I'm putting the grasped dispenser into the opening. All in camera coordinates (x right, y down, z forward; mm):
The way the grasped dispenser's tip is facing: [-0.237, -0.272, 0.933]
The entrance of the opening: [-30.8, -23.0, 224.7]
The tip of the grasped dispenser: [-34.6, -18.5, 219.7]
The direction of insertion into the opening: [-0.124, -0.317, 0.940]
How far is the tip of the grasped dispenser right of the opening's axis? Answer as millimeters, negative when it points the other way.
-4.6

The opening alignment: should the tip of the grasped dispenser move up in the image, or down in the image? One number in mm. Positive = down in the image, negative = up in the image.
-2.6

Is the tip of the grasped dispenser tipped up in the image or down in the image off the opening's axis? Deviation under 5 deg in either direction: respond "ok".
ok

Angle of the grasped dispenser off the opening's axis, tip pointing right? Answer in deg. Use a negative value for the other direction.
-7
